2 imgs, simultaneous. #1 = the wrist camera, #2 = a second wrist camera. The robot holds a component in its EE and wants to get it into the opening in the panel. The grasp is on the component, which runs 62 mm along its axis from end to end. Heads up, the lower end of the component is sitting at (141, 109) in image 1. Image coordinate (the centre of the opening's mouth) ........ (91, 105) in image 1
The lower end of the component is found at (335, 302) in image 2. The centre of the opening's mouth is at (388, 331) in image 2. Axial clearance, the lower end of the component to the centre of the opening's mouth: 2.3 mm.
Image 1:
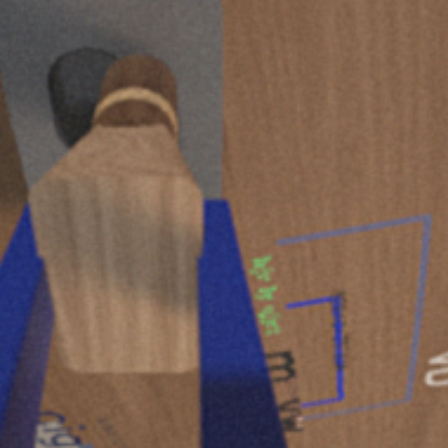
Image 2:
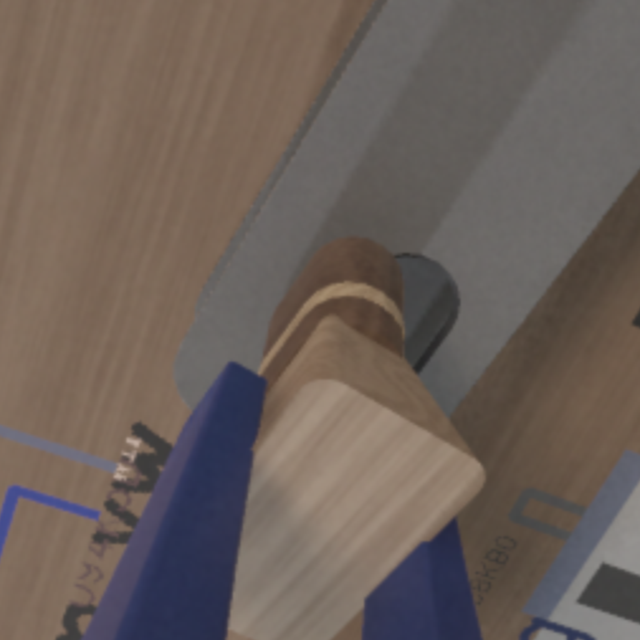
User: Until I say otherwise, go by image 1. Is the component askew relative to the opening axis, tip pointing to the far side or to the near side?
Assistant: far side
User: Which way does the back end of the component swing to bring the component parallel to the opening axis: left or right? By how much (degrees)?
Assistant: 3° right
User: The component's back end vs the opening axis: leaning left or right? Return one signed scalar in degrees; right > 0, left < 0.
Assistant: -3
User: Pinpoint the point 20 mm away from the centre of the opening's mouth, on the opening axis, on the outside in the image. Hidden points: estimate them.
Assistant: (86, 159)
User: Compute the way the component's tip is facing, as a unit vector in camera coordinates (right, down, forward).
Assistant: [-0.02, -0.60, 0.80]
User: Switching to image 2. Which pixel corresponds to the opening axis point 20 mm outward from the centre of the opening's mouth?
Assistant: (393, 376)
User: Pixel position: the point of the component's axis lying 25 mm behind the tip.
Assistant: (327, 377)
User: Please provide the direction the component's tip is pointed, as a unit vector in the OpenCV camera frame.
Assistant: [-0.02, -0.60, 0.80]
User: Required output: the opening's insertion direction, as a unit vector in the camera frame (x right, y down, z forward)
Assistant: [-0.08, -0.48, 0.87]
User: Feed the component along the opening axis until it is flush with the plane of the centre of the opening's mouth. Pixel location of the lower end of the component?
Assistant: (335, 298)
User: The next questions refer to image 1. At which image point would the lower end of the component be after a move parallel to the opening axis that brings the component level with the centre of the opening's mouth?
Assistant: (141, 103)
